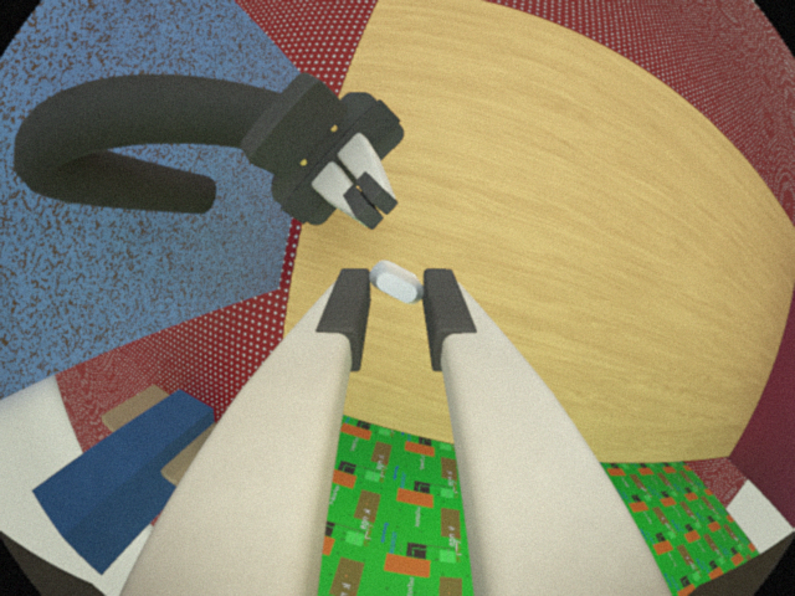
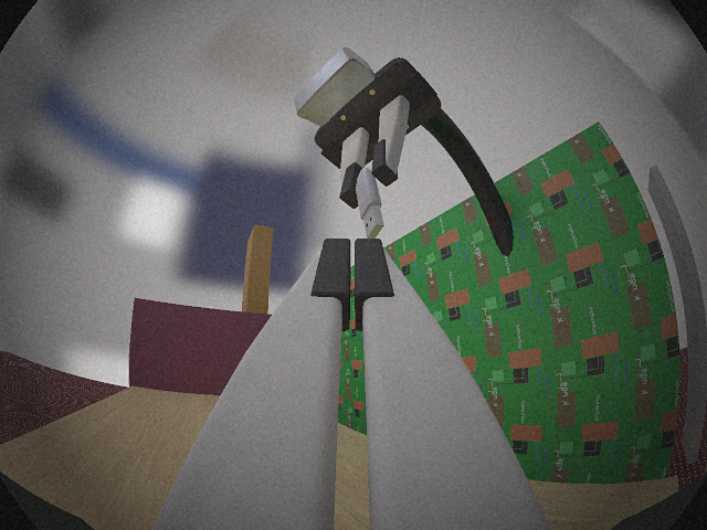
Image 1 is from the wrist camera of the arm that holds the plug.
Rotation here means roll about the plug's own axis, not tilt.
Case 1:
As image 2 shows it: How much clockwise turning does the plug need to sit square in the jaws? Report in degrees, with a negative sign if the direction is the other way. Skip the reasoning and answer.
+27
